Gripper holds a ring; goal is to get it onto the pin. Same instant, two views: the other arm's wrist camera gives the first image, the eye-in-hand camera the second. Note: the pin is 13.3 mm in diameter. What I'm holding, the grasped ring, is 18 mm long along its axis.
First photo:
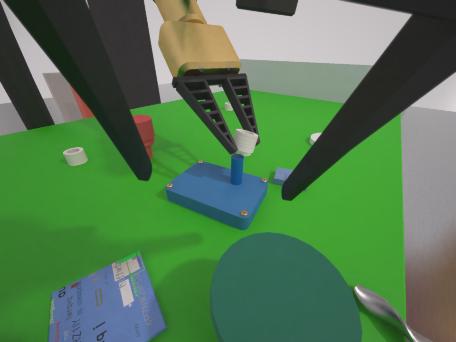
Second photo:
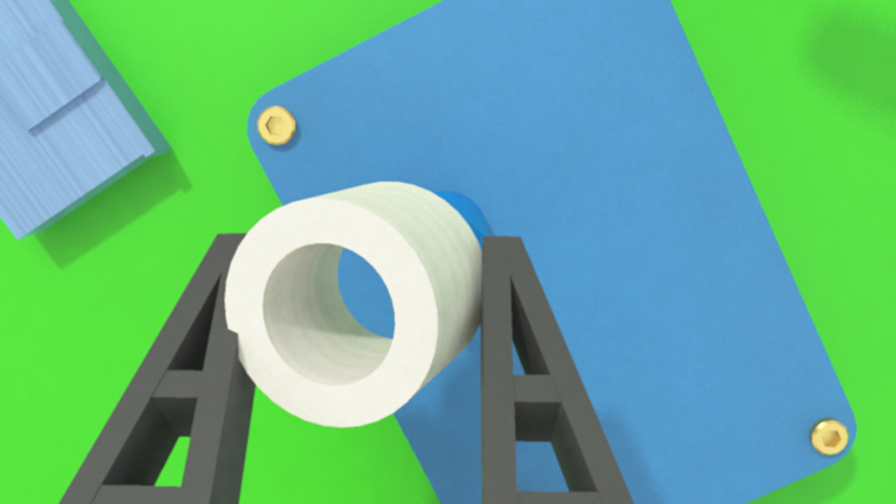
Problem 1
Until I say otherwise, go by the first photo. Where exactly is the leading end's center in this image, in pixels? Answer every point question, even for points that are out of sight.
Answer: (242,149)
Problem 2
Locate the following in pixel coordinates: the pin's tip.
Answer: (237,156)
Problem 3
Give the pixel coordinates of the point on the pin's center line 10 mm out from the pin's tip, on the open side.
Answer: (237,147)
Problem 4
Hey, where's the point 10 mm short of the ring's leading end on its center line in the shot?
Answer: (244,139)
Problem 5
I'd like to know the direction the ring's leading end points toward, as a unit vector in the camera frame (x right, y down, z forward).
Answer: [-0.26, 0.90, 0.35]
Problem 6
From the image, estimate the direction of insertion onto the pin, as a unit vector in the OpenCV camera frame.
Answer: [-0.02, 0.84, 0.54]
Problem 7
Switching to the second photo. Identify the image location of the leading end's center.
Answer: (393,279)
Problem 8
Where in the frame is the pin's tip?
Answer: (443,268)
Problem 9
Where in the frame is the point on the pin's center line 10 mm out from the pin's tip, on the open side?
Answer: (442,284)
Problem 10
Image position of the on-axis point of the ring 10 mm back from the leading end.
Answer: (359,297)
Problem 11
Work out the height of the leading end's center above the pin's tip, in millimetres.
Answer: 7.0
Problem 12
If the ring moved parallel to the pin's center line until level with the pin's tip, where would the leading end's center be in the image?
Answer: (397,268)
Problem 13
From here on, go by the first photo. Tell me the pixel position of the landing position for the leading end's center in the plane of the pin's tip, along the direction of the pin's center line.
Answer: (241,155)
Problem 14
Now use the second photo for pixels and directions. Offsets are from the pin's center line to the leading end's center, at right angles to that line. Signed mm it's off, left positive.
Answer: 5.9 mm
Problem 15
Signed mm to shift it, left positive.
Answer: -5.9 mm
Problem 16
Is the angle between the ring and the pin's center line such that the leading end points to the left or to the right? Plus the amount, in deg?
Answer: 18 deg right
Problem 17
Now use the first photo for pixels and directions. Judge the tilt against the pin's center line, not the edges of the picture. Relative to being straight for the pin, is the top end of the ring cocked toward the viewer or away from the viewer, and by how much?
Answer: Away from the viewer, 12°
